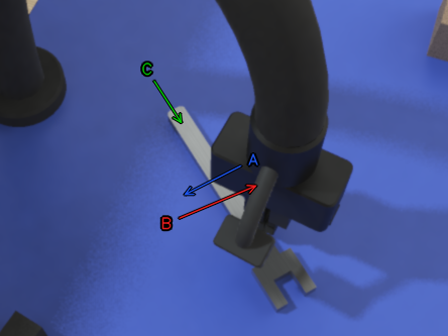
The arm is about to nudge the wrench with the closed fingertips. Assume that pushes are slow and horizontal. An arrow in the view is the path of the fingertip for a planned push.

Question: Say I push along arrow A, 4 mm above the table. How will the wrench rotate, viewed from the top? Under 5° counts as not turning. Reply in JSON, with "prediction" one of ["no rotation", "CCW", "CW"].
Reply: {"prediction": "CCW"}
